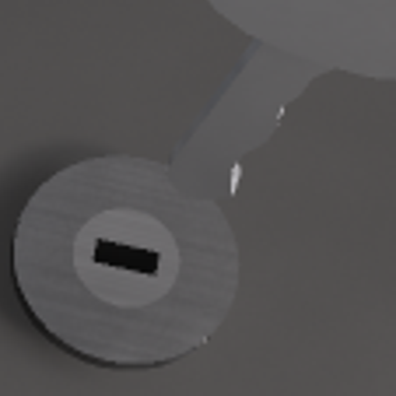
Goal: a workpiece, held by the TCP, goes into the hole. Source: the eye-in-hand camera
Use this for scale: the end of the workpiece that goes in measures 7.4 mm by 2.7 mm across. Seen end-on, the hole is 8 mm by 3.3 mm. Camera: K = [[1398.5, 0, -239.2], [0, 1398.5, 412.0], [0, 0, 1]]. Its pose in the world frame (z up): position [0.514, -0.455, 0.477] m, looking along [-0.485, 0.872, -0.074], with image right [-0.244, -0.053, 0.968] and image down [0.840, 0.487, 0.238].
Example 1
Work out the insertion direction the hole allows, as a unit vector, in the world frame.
[-0.22, 0.98, 0.00]

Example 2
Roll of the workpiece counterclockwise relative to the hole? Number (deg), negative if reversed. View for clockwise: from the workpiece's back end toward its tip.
-6

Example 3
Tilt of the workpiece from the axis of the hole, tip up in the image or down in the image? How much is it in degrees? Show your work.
Tip at [192, 185]
30 mm back along its center line: [308, 45]
If it were straight, that would be at [298, 24]
The difference has a component of 20.3 px down in the image
At about 10.57 px/mm, that's 20.3 / 10.57 = 1.9 mm
Its back end leans asin(1.9 / 30) = 4° that way, so its tip points up in the image
Answer: 4° up

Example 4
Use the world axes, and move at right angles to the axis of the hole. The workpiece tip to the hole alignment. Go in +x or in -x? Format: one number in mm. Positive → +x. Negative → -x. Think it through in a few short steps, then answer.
Move right ≈ 0.8 mm, along [-0.24, -0.05, 0.97]
Move down in the image ≈ -4.7 mm, along [0.95, 0.21, 0.25]
x: 0.8 × -0.24 + -4.7 × 0.95 = -4.7 mm
Answer: -4.7

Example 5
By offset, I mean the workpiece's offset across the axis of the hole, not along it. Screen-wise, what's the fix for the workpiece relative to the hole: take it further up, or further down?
Take it further up on the screen.

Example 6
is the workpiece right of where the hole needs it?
no

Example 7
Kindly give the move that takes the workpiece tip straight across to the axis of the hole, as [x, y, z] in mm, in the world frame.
[-4.7, -1.0, -0.4]
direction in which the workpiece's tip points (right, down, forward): [-0.02, 0.23, 0.97]
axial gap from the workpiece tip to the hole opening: 29.6 mm
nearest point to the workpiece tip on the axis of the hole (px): [196, 144]
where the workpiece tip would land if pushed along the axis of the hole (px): [122, 292]
